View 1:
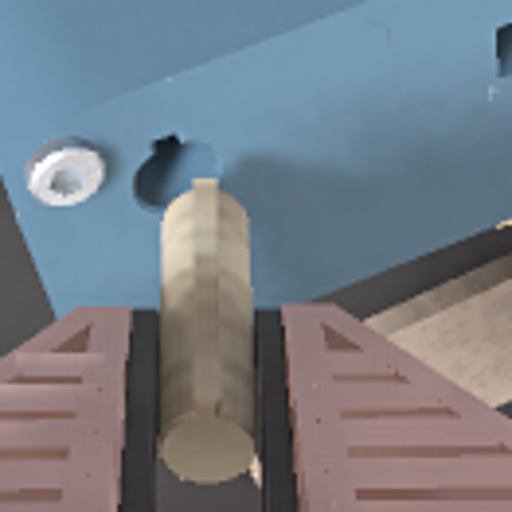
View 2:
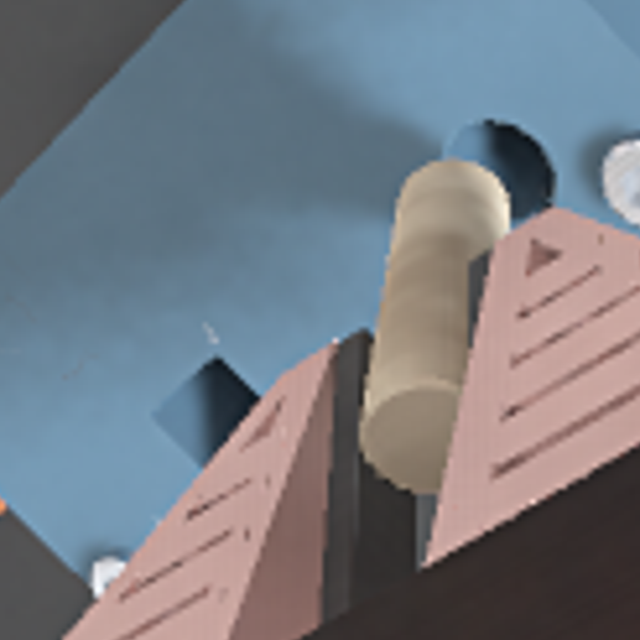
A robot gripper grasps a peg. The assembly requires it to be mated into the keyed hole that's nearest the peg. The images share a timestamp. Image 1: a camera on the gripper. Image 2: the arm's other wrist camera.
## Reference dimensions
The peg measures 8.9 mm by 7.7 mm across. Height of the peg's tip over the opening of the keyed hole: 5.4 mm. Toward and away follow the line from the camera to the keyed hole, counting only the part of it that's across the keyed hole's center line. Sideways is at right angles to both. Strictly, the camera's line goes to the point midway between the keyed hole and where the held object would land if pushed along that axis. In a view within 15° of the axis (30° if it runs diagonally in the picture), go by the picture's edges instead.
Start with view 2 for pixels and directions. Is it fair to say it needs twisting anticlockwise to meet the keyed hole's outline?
Yes
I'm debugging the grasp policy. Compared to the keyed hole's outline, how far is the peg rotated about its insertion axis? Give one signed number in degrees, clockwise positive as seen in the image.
12°
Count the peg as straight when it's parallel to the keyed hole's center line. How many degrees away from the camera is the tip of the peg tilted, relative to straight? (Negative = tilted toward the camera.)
16°
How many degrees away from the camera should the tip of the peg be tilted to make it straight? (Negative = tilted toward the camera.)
-16°
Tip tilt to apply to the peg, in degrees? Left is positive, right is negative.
-14°
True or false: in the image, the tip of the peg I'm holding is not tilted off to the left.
False
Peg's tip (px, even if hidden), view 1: (205, 220)
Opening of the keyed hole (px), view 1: (177, 178)
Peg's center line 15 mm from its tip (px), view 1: (206, 329)
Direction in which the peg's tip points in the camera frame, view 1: [0.01, -0.54, 0.84]
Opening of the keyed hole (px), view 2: (498, 174)
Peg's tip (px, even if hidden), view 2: (453, 207)
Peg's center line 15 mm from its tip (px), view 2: (441, 316)
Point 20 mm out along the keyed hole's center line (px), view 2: (377, 324)
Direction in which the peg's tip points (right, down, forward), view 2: [0.08, -0.37, 0.93]
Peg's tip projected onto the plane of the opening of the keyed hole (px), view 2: (484, 170)
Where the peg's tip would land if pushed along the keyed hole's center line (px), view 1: (185, 182)
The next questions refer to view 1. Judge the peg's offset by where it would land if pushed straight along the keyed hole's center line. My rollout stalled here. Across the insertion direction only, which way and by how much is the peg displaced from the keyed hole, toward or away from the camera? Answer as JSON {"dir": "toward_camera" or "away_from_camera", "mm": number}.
{"dir": "away_from_camera", "mm": 1}
